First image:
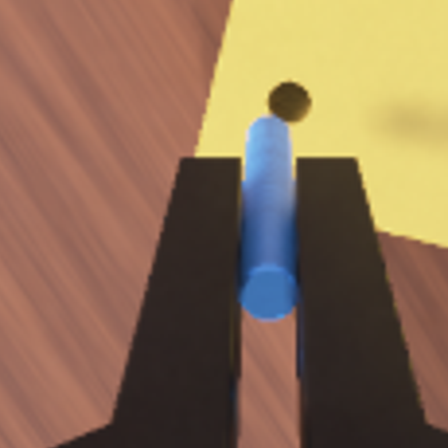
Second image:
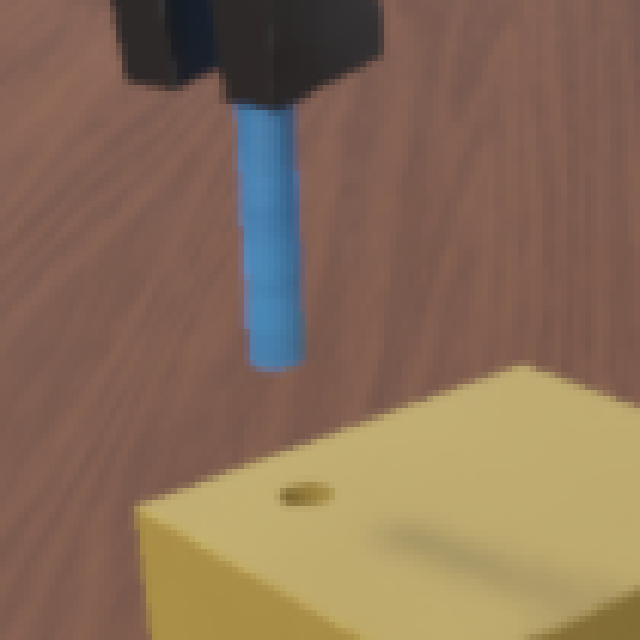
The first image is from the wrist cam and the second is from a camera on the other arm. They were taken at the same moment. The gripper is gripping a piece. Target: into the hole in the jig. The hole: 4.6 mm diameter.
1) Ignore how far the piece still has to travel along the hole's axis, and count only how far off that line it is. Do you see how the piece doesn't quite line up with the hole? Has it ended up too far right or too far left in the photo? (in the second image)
It's ended up too far left.
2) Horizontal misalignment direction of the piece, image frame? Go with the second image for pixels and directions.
left
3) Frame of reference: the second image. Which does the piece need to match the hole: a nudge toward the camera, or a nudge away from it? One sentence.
It needs a nudge toward the camera.
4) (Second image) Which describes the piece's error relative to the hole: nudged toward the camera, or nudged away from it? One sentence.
It's nudged away from the camera.
